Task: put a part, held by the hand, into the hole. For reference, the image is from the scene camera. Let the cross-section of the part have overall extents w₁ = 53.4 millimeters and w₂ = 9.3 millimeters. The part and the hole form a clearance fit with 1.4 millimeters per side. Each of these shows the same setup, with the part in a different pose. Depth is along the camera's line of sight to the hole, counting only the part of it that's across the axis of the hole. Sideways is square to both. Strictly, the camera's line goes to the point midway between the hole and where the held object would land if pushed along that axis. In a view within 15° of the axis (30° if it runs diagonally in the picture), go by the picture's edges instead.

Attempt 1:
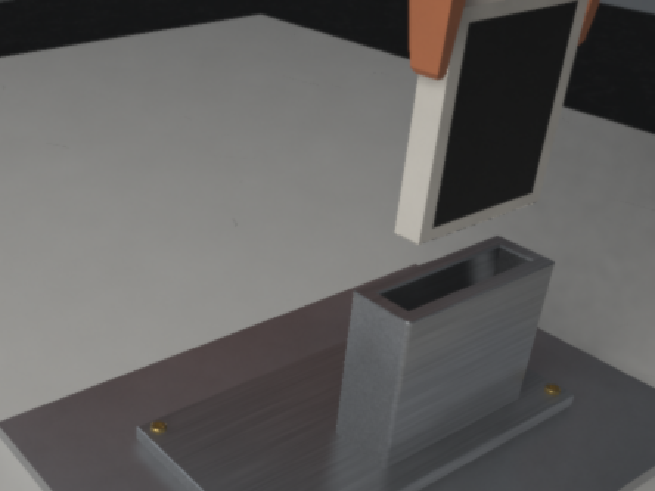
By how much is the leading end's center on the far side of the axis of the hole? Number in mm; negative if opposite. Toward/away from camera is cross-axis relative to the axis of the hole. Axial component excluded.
0
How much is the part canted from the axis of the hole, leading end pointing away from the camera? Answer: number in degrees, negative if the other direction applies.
0

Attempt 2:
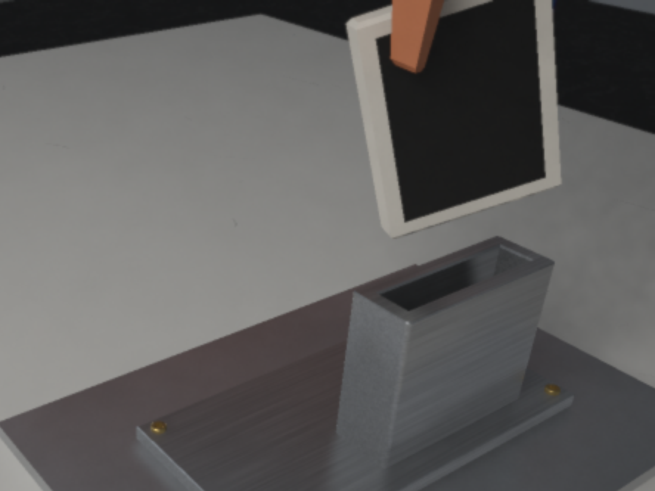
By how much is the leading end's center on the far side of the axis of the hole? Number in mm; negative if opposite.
9

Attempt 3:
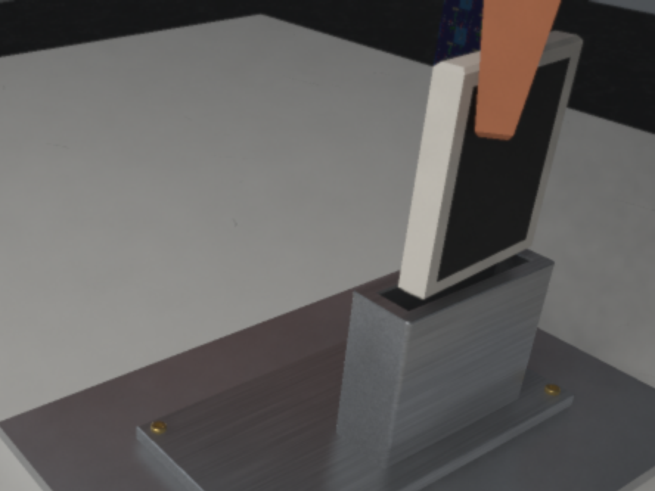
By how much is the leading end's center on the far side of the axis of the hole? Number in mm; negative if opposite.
-5
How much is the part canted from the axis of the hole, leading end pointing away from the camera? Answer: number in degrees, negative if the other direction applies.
0

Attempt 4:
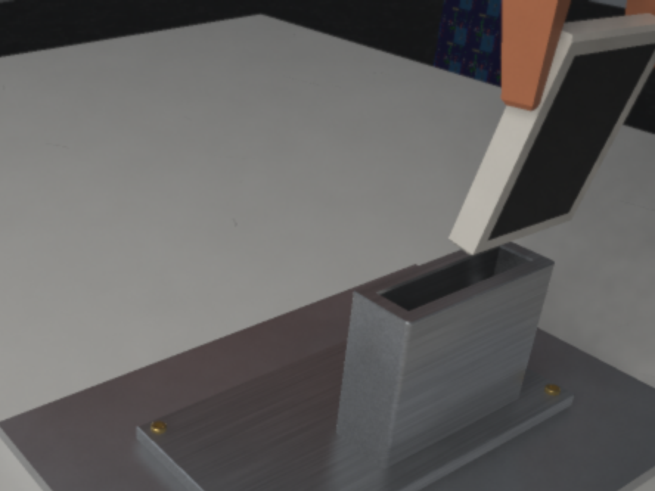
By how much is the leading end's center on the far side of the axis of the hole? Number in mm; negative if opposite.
13
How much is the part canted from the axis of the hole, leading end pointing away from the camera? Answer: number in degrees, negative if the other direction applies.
2

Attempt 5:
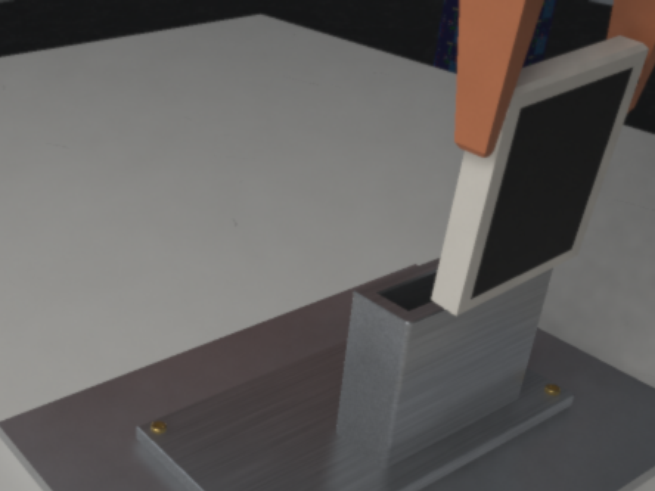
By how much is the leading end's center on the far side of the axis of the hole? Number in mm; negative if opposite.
-11
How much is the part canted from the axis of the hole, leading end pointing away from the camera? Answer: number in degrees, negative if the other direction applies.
6

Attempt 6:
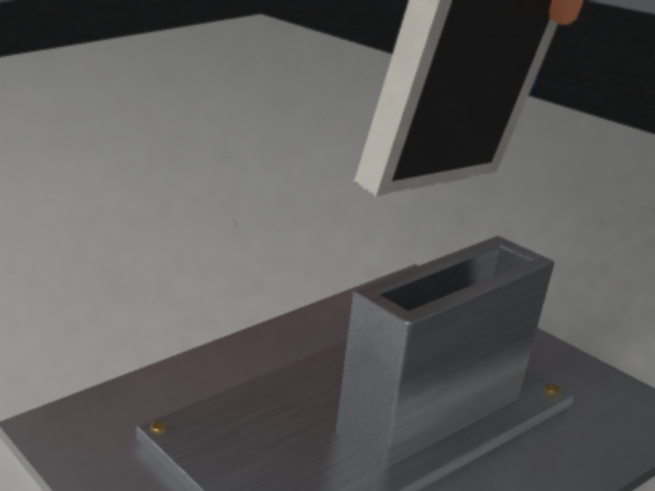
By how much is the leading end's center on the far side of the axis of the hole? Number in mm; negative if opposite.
6
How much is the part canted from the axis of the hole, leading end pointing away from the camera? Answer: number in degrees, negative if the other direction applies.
1

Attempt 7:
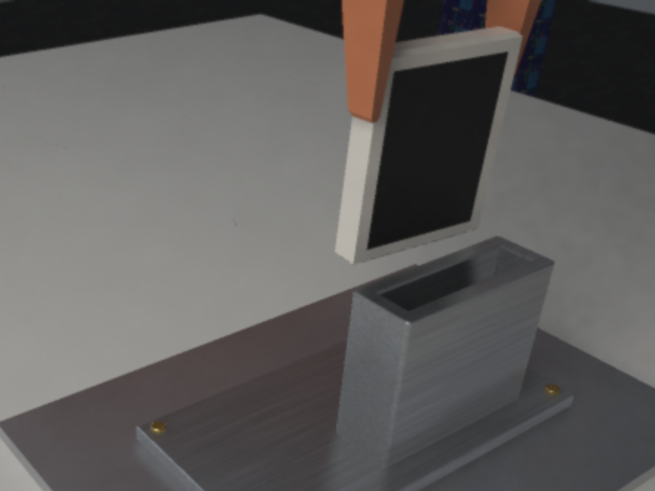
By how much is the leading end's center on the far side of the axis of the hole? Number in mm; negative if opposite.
15
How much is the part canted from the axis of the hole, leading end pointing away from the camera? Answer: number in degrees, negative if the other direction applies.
1

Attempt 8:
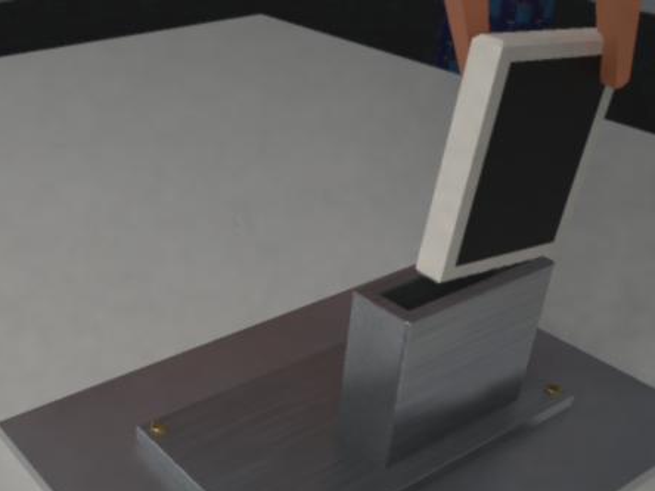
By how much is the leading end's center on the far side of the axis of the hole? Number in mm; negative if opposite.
-7
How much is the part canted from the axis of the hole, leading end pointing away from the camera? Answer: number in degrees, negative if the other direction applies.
-4
